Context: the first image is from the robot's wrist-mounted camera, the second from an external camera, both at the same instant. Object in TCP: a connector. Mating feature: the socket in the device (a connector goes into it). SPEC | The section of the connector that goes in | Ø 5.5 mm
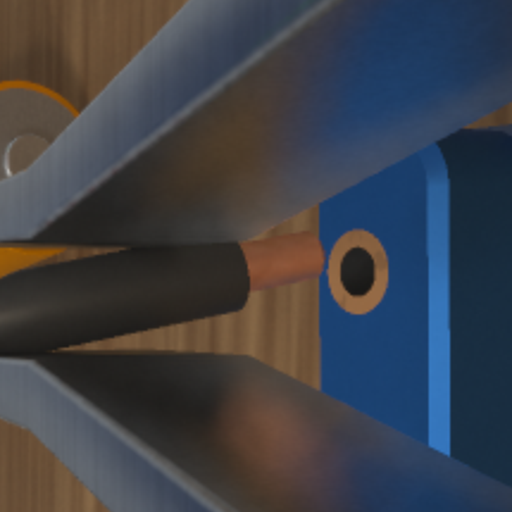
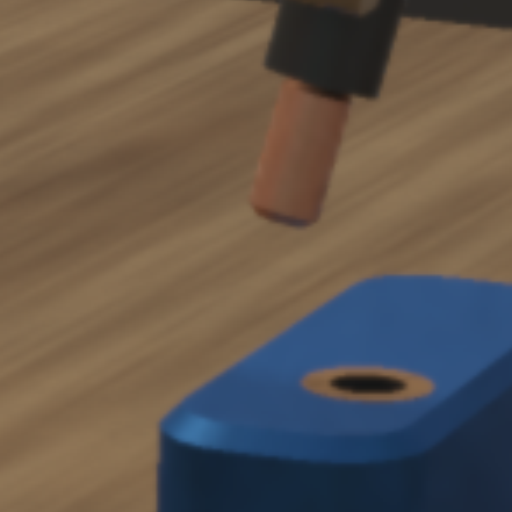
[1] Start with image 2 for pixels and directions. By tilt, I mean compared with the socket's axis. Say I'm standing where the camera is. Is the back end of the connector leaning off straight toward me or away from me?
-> Away

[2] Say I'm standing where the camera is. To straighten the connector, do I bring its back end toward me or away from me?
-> Toward

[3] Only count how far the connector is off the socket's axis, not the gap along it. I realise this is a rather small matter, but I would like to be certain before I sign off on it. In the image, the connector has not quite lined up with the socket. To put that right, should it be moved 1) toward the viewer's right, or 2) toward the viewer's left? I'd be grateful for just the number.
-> 1

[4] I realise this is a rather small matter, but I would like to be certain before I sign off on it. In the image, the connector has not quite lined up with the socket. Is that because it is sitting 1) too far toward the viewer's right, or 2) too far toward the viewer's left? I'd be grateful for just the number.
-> 2

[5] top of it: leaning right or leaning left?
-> right

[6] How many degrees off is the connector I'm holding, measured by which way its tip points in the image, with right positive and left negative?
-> -13.6°
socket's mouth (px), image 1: (357, 271)
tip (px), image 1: (316, 253)
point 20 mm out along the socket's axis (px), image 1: (224, 273)
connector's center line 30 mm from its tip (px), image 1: (70, 303)
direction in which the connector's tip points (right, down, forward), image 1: [0.94, -0.19, 0.28]
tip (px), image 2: (280, 220)
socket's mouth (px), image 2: (368, 384)
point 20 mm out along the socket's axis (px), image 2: (378, 128)
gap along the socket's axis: 12.5 mm
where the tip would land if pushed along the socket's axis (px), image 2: (274, 380)
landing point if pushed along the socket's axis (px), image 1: (399, 253)
